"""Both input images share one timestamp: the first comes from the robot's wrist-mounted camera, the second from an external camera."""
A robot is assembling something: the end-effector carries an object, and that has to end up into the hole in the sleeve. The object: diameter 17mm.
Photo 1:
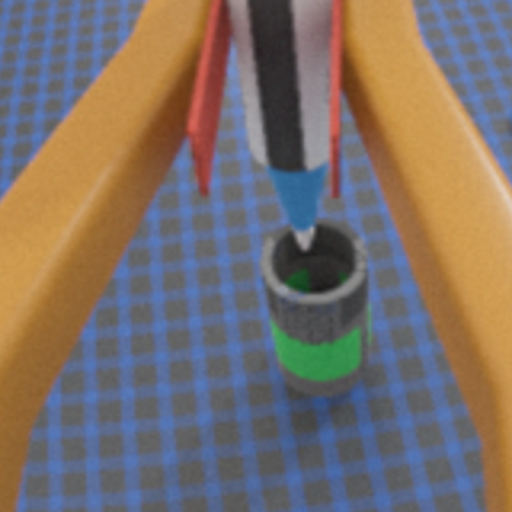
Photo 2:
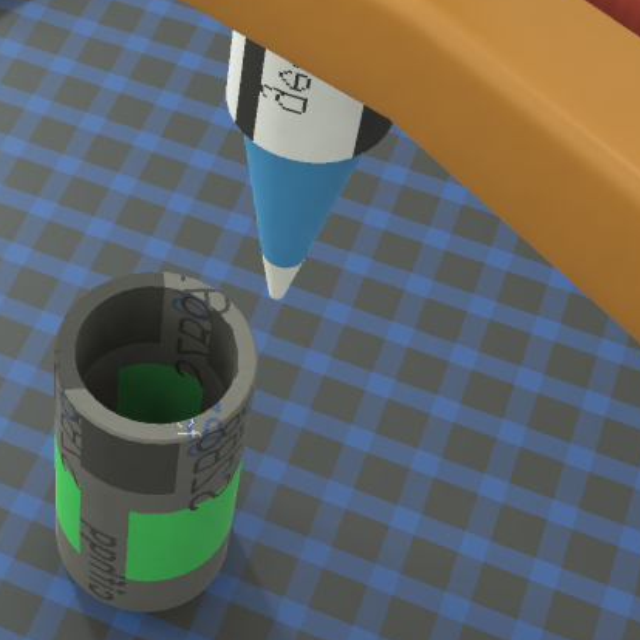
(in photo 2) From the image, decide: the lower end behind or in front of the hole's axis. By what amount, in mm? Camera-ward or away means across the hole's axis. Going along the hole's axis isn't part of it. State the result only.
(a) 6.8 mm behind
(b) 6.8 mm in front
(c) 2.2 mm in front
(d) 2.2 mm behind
b

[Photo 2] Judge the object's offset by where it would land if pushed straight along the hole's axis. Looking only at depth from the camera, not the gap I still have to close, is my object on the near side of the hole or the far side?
It's on the near side.

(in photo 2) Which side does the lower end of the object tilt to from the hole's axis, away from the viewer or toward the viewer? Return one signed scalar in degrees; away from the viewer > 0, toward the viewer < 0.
0
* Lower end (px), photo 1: (305, 246)
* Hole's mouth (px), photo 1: (314, 258)
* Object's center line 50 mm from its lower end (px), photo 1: (288, 78)
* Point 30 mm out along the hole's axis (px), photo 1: (307, 182)
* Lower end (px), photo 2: (276, 293)
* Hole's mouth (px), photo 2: (156, 353)
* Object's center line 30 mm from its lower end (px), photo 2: (305, 127)
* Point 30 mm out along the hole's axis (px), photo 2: (166, 217)
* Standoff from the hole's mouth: 26.8 mm
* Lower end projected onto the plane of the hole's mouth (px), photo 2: (255, 410)
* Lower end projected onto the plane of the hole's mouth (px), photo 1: (311, 310)
